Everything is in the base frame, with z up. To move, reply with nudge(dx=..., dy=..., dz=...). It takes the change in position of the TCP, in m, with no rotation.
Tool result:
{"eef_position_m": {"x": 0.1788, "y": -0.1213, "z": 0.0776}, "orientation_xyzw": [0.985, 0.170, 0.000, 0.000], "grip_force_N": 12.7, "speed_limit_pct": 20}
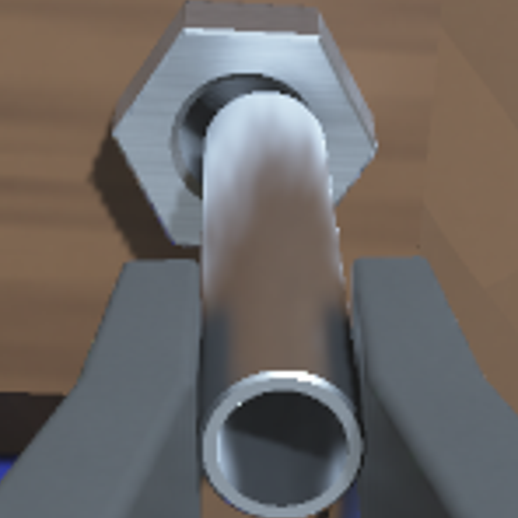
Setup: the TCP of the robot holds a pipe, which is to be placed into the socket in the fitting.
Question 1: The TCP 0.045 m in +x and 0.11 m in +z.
nudge(dx=0.0450, dy=0.0000, dz=0.1100)
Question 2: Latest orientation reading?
[0.985, 0.170, 0.000, 0.000]
